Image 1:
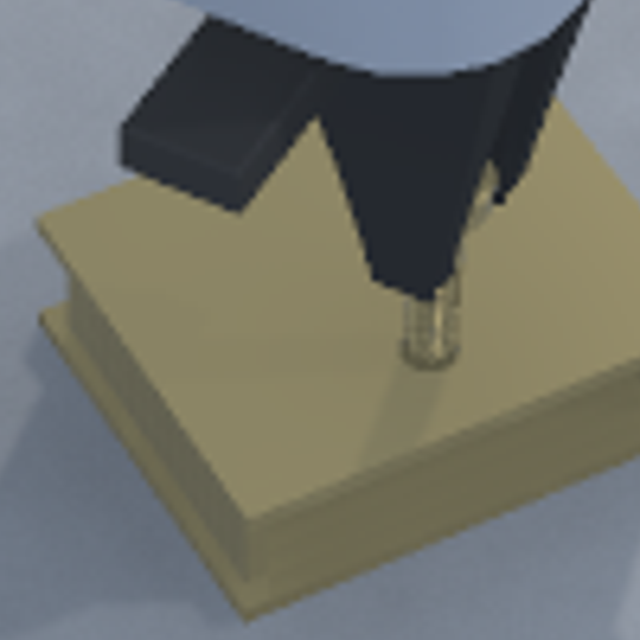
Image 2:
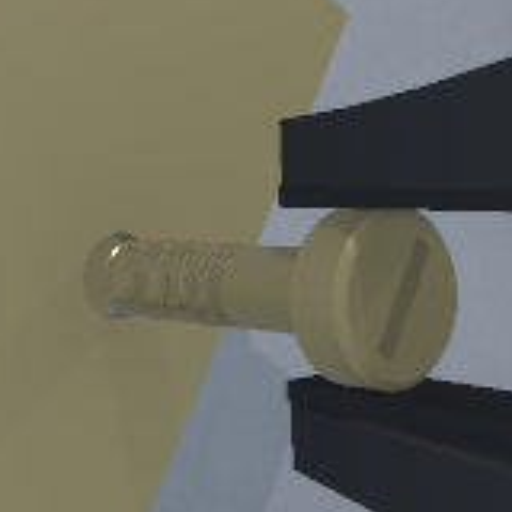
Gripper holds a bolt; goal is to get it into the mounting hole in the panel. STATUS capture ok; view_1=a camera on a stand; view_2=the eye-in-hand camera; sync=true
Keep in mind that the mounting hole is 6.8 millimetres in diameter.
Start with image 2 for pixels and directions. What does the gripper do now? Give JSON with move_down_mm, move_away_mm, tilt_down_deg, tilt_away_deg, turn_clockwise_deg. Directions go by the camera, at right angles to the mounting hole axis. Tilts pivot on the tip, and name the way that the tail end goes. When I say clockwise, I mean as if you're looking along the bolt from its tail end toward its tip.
{"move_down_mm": -0.1, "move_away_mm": -0.1, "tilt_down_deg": 0, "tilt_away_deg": 0, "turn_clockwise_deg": 0}
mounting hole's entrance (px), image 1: (429, 349)
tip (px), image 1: (430, 341)
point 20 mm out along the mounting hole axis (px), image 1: (438, 229)
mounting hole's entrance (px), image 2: (118, 275)
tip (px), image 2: (130, 277)
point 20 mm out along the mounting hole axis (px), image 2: (298, 291)
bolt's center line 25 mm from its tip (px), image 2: (372, 296)
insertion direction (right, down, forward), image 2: [-0.62, 0.03, 0.78]
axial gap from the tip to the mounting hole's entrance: 1.5 mm
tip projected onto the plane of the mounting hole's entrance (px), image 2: (119, 276)
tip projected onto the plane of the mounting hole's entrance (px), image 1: (429, 350)
